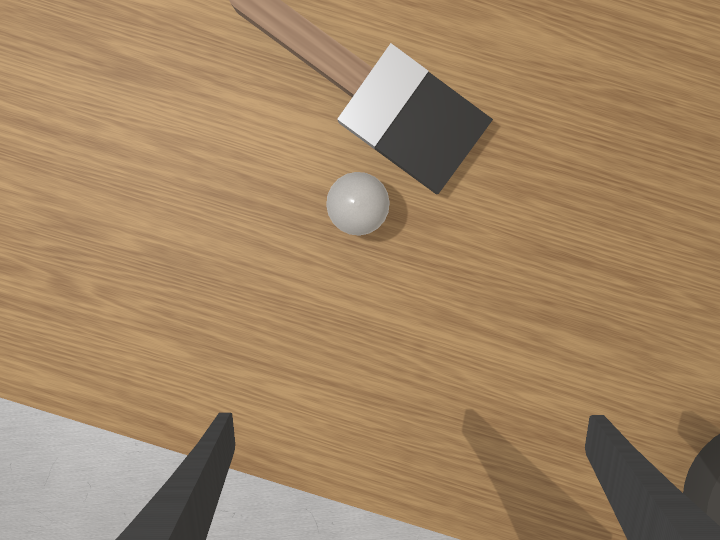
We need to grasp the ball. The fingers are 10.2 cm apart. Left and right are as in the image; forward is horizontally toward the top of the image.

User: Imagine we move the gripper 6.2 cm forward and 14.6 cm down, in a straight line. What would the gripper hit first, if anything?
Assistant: Nothing

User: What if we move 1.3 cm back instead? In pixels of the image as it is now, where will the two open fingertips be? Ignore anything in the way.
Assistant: (234, 470) and (585, 474)

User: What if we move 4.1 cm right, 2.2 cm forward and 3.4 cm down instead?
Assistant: (374, 331) and (672, 332)

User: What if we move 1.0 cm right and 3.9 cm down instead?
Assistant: (288, 388) and (573, 390)
